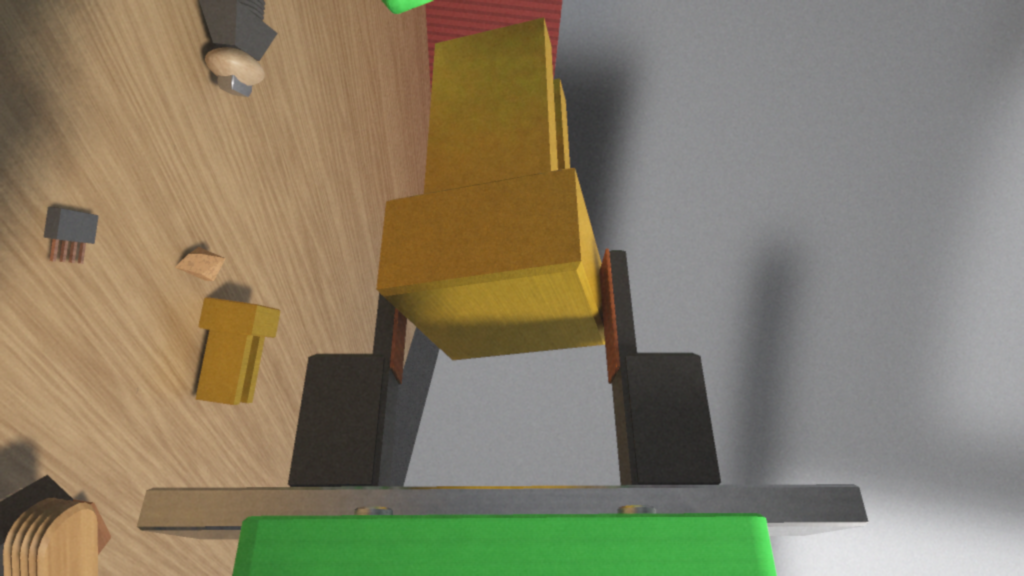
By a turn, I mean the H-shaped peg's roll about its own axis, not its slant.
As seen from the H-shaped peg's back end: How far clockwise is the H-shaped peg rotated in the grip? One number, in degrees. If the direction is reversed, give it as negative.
-16
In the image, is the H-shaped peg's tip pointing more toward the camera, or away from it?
away
